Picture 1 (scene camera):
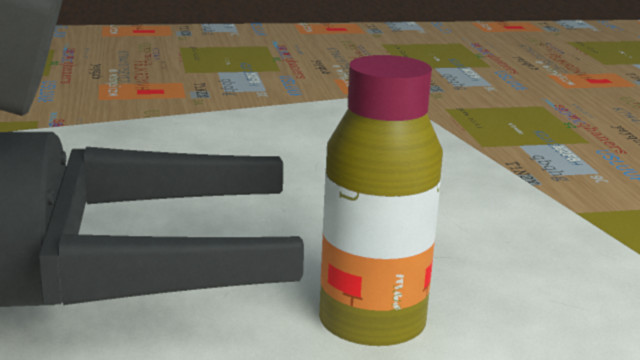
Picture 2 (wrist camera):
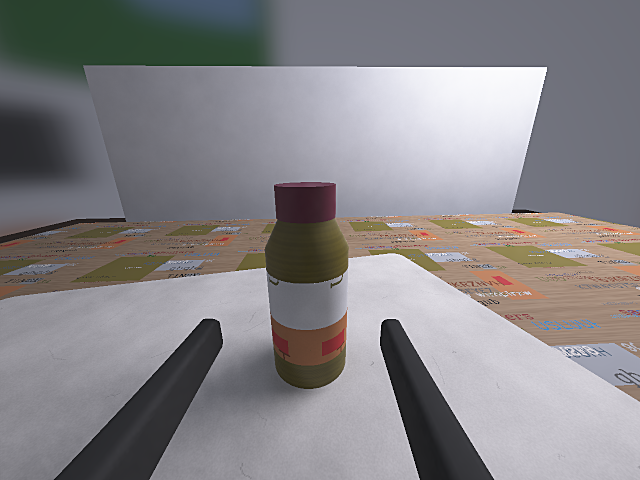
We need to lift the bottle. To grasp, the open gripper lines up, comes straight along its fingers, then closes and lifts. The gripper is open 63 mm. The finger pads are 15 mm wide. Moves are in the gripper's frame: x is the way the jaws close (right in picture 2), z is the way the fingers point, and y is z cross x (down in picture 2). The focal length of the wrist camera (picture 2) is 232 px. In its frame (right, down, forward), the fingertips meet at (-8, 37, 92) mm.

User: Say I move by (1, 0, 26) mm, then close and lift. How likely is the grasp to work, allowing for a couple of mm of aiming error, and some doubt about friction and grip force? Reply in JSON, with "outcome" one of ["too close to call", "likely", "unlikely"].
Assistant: {"outcome": "too close to call"}

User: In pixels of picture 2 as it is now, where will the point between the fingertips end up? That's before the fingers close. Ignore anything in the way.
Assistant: (308, 297)
